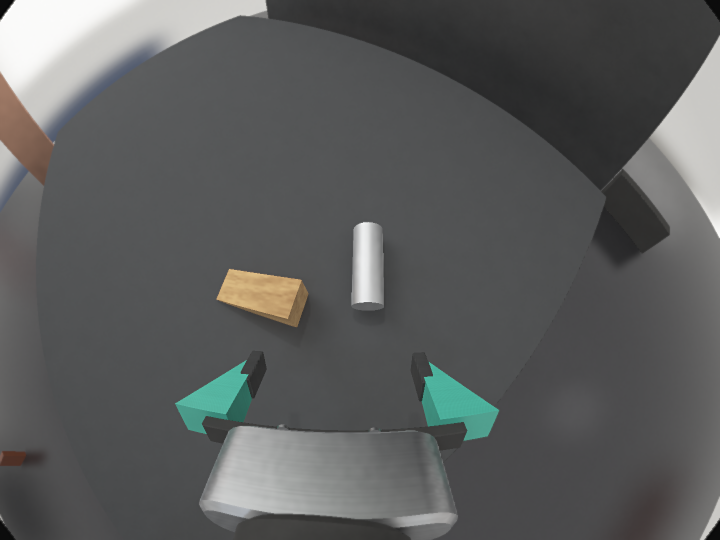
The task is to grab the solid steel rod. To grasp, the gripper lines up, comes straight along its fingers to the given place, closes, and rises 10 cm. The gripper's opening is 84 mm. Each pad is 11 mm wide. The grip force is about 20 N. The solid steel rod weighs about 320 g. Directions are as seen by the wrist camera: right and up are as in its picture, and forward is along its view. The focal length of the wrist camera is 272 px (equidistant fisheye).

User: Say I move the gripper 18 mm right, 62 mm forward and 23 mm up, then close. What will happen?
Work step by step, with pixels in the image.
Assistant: Open fingertips: (312, 308) and (420, 307)
Their height above the table: 25 mm
Way in: clear.
Between the pads: nothing. They close 2 mm short of it.
Answer: The fingers miss it, and close on air.

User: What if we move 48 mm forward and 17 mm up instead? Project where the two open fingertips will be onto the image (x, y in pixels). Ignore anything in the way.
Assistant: (285, 317) and (400, 317)

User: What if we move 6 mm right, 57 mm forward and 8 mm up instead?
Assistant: (295, 328) and (405, 327)

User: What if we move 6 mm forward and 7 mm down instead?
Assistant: (269, 368) and (409, 370)

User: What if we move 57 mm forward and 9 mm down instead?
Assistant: (289, 348) and (397, 349)

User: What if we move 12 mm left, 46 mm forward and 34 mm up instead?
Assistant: (268, 295) and (384, 295)

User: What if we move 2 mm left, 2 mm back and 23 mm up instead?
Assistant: (258, 322) and (409, 323)

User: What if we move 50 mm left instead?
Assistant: (195, 352) and (323, 362)

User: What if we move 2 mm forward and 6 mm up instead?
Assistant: (265, 350) and (411, 351)
